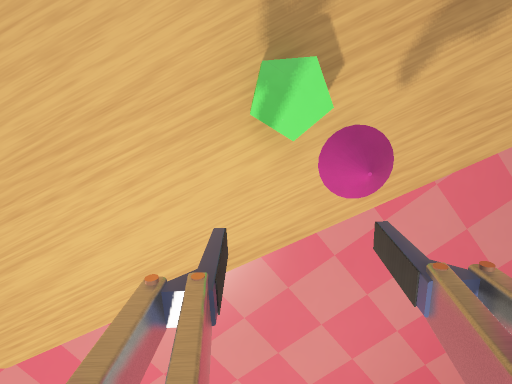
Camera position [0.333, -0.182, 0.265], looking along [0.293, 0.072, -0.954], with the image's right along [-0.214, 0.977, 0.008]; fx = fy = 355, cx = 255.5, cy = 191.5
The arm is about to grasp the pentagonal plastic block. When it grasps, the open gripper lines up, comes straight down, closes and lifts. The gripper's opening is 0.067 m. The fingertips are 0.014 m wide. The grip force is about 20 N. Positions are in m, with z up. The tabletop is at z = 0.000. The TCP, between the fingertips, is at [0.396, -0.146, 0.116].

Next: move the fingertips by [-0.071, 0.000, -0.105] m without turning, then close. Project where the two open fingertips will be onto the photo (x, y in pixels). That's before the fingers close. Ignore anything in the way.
[258, 81] and [356, 76]

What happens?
A finger hits the pentagonal plastic block on the way in.

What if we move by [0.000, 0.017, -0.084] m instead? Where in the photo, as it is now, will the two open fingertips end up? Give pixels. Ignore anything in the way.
[260, 193] and [357, 189]

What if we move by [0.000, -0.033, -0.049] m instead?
[177, 194] and [292, 189]

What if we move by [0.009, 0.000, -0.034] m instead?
[228, 228] and [349, 223]

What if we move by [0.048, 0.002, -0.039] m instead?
[220, 285] and [331, 280]
